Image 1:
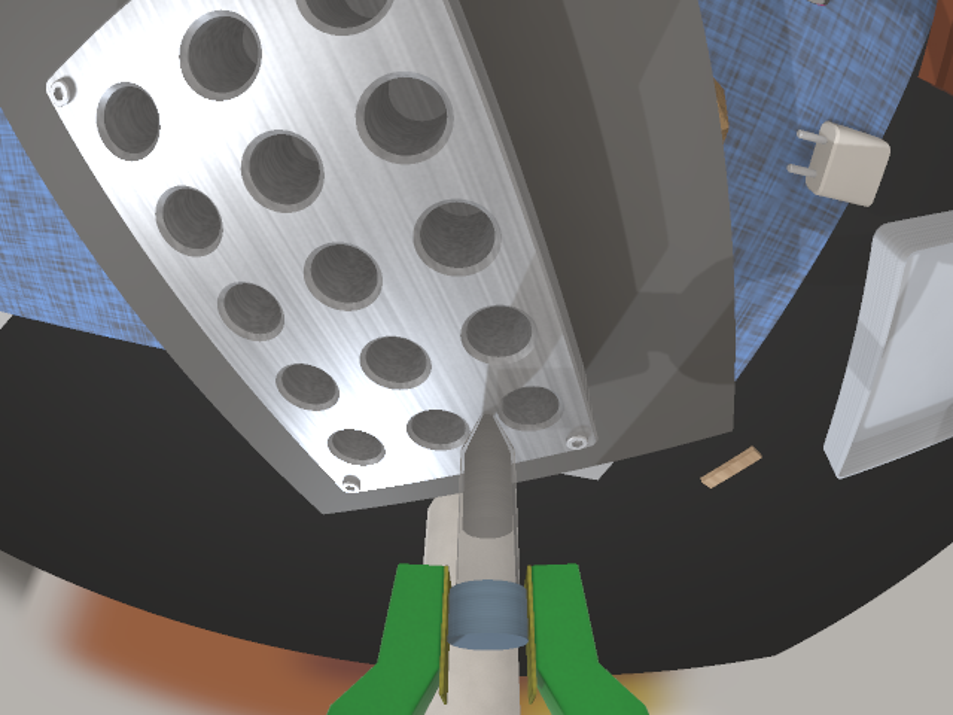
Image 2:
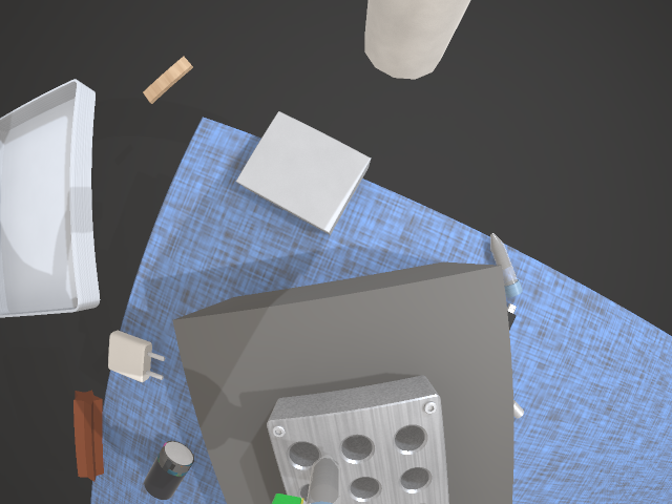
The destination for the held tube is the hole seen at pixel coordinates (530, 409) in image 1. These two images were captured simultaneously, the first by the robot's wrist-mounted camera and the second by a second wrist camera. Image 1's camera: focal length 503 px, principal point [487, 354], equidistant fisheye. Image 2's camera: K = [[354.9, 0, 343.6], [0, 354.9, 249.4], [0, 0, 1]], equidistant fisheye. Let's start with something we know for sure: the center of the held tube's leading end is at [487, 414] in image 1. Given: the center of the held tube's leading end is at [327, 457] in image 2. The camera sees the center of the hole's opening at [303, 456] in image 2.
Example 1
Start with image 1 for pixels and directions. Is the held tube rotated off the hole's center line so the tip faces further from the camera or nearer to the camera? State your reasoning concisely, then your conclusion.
If it were straight, the held tube would be seen about 48° from end-on
It's seen about 51° from end-on
Its back end leans 51 - 48 = 3° further from the camera, so its tip points nearer to the camera
=> Nearer

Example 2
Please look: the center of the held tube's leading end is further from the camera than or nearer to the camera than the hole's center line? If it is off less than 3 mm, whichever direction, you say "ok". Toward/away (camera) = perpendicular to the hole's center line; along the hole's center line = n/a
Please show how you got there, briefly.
Image 1: tip at [487, 414], hole at [530, 409]
Image 2: tip at [327, 457], hole at [303, 456]
Let g be the gap along the axis, d the offset away from image 1's camera, and s the offset to the right in image 1
s ≈ -10.8 mm
In image 1 it looks 0.3 mm out along the axis: 0.74 g + 0.67 d + 0.04 s = 0.3
In image 2 it looks -1.4 mm out along the axis: 0.54 g - 0.84 d + 0.07 s = -1.4
Solving: g = 0.2 mm, d = 0.9 mm
=> ok

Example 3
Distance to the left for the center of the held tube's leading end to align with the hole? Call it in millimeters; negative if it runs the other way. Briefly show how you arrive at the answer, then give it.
Tip at [487, 414], hole at [530, 409]
Gap along the axis ≈ 0.2 mm
Pushed straight in, it lands at [487, 414]
Its miss has a component of 43.3 px to the left
Scale that way ≈ 4.01 px/mm
Offset = 43.3 / 4.01 = 10.8 mm
=> -10.8

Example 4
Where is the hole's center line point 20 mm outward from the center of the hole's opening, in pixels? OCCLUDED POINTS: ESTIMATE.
[536, 476]

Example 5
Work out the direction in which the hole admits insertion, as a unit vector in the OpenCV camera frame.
[0.00, -0.66, 0.75]

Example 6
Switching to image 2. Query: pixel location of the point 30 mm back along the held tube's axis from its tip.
[324, 493]

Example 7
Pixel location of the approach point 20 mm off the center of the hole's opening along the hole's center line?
[299, 479]

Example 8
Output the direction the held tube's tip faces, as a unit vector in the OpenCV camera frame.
[-0.01, 0.06, 1.00]

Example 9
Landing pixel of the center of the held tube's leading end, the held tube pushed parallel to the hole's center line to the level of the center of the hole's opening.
[327, 457]
